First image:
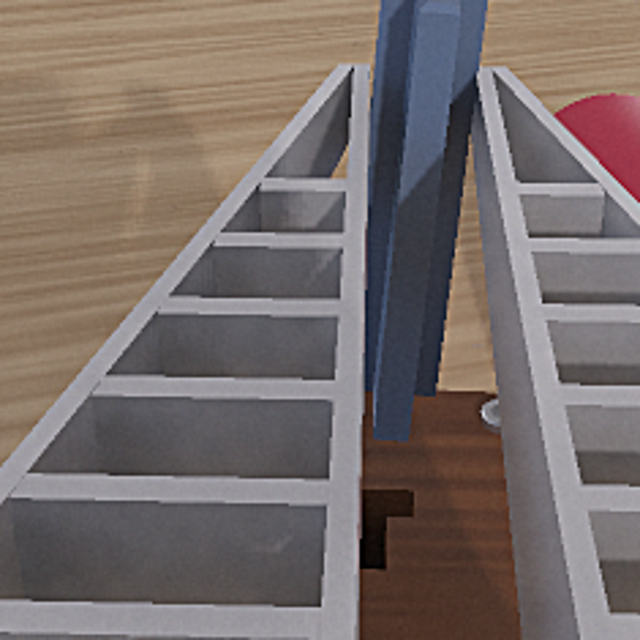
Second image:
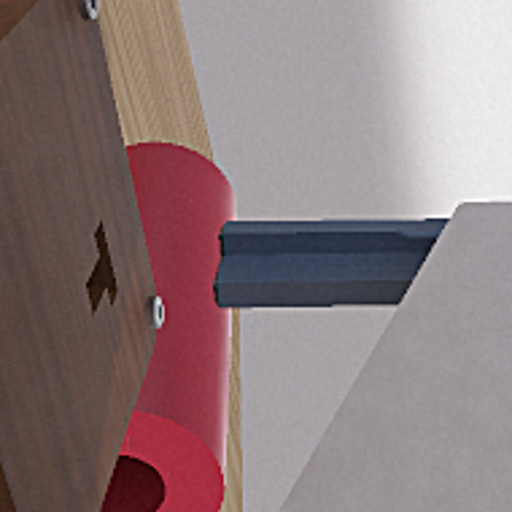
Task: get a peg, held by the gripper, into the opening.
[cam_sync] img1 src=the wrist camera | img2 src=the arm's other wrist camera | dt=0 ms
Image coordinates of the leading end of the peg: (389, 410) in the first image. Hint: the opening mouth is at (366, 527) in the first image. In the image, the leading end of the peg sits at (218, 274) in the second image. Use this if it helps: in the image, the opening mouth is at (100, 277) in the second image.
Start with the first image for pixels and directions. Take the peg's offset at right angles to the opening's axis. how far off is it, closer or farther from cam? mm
farther, 2.6 mm
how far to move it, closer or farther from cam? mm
closer, 2.6 mm
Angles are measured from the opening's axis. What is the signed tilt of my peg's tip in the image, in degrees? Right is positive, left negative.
-4°
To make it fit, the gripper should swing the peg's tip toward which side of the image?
Right
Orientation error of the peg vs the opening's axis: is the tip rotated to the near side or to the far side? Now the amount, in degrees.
0 deg
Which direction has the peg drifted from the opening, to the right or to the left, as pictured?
It has drifted to the right.
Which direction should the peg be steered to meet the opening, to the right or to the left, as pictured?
It should be steered to the left.
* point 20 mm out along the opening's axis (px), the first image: (368, 394)
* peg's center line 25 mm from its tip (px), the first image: (410, 230)
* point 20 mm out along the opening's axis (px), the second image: (246, 266)
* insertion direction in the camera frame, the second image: [-1.00, 0.08, -0.01]
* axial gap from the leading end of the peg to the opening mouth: 15.5 mm
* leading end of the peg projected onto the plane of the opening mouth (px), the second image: (108, 283)
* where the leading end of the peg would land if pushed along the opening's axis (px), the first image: (387, 510)
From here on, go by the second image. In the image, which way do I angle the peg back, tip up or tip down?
Tip down
